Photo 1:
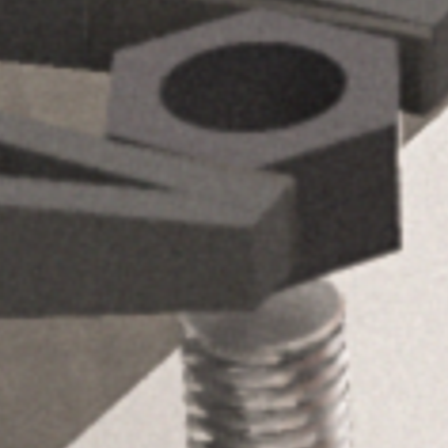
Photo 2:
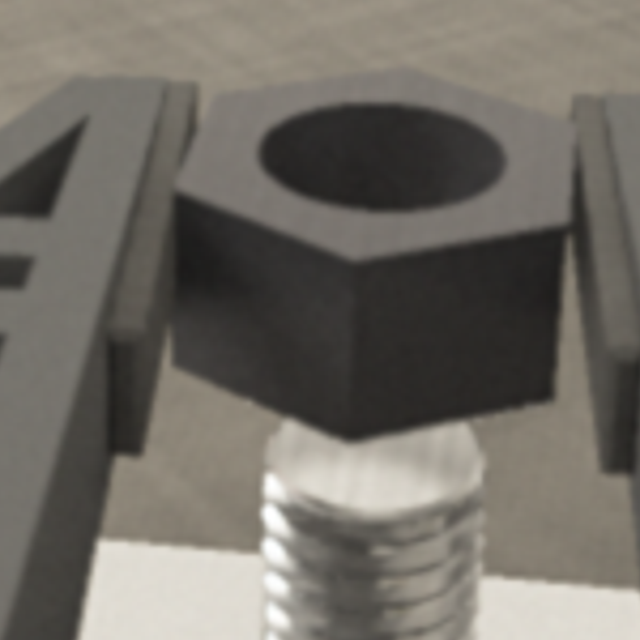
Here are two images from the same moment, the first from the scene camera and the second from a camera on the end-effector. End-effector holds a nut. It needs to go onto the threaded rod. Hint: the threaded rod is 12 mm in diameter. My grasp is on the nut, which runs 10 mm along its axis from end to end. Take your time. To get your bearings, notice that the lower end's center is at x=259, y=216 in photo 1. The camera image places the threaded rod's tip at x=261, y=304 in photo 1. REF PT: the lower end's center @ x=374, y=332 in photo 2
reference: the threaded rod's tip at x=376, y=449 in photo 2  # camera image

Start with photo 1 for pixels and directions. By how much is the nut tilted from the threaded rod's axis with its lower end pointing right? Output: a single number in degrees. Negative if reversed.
0

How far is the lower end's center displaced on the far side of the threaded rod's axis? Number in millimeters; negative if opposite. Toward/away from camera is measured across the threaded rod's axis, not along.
0.2

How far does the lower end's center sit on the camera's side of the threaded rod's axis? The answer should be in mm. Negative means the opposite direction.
-0.2
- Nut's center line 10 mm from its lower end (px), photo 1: x=252, y=88
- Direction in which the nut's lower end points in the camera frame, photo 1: [0.13, 0.83, 0.55]
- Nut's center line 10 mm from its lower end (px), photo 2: x=381, y=158
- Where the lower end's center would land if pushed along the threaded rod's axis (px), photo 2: x=370, y=448
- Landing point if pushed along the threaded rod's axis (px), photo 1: x=264, y=301

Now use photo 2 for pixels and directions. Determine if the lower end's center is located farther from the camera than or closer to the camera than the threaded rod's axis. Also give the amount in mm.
Farther, 0.1 mm
